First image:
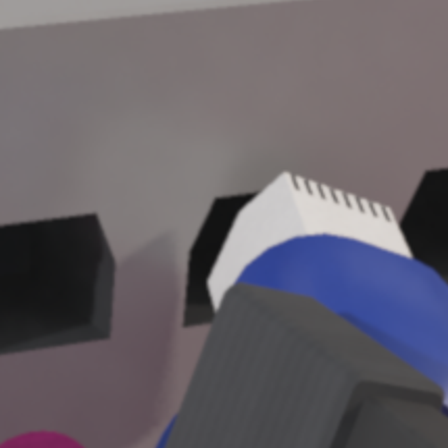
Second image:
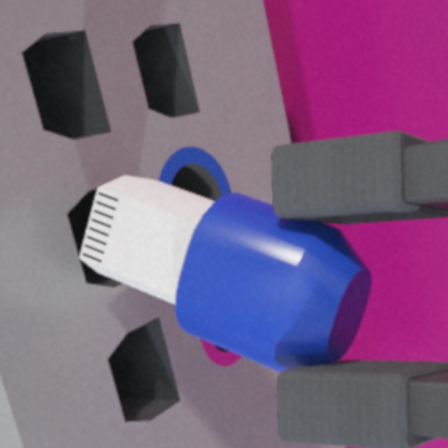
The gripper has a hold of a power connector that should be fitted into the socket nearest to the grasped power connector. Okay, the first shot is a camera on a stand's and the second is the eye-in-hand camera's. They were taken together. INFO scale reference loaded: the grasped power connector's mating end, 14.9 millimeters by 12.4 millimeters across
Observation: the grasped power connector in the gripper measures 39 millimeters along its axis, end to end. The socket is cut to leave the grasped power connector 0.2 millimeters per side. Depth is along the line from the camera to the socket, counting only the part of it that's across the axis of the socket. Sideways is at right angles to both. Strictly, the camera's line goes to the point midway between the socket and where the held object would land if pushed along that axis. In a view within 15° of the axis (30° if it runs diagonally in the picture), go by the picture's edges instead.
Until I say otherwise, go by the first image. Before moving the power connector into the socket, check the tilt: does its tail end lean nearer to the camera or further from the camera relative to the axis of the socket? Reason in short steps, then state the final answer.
Tip at (308, 248)
10 mm back along its center line: (325, 293)
If it were straight, that would be at (367, 287)
The difference has a component of 25.6 px nearer to the camera
At about 8.71 px/mm, that's 25.6 / 8.71 = 2.9 mm
Its tail end leans asin(2.9 / 10) = 17° that way, so its tip points further from the camera
Answer: Nearer

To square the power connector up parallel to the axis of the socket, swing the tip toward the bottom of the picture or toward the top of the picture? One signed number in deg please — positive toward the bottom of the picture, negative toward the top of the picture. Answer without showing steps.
15

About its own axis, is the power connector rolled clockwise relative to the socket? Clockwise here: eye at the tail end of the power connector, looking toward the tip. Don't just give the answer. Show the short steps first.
Across its tip, its midline runs from (234, 223) to (382, 273)
Matched to the socket, that would run from (228, 245) to (389, 250)
So it's rolled about 18° clockwise
Answer: Yes

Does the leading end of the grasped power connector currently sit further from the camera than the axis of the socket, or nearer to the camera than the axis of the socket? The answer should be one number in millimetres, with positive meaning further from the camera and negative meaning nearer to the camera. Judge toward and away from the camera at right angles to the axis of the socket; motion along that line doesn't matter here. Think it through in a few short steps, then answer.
The first image: tip at (308, 248), socket at (259, 254)
The second image: tip at (115, 224), socket at (107, 237)
Let g be the gap along the axis, d the offset away from the first image's camera, and s the offset downward in the first image
s ≈ -3.1 mm
In the first image it looks 3.3 mm out along the axis: 0.62 g + 0.79 d + 0.01 s = 3.3
In the second image it looks -1.9 mm across the axis (down is positive): -0.92 d + 0.4 s = -1.9
Solving: g = 4.5 mm, d = 0.7 mm
Answer: 0.7

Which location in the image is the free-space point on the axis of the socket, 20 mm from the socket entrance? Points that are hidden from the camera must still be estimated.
(376, 335)

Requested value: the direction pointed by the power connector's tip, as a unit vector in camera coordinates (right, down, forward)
[-0.01, -0.46, 0.89]

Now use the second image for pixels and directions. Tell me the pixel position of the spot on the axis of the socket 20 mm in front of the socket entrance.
(210, 230)

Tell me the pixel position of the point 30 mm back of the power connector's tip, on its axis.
(290, 292)

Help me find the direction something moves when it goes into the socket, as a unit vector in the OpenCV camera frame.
[-0.88, 0.02, 0.48]

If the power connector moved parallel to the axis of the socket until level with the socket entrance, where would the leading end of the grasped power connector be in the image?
(93, 226)

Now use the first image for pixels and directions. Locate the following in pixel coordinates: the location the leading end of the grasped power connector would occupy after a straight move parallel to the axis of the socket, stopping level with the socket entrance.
(283, 231)
